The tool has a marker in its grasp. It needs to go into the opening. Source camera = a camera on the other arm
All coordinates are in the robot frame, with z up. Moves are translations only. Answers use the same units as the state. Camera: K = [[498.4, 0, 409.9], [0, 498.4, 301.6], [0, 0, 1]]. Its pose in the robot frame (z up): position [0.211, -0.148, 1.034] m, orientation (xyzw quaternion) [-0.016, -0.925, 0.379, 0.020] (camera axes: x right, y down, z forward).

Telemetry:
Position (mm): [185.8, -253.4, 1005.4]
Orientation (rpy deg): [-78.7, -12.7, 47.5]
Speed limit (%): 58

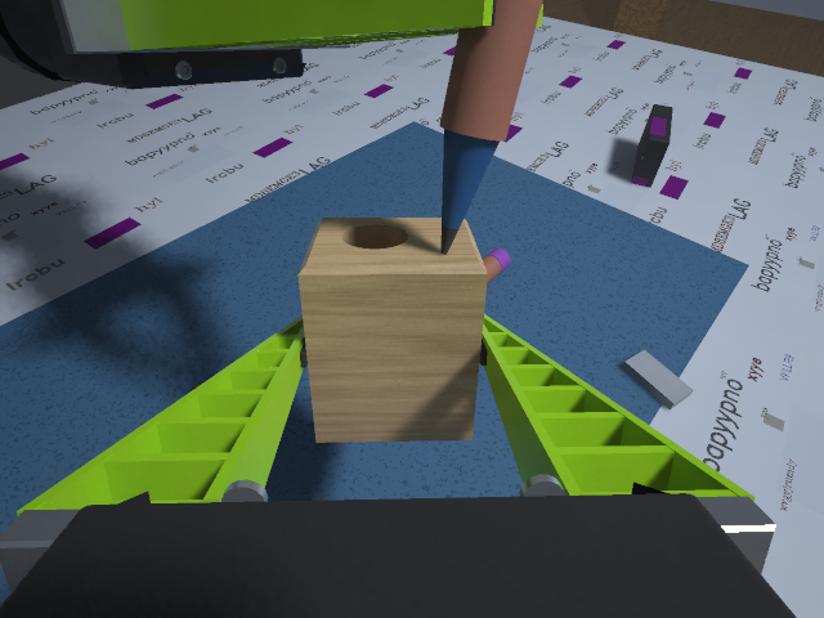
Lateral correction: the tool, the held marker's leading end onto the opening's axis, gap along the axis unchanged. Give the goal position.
[202.4, -265.4, 1001.8]
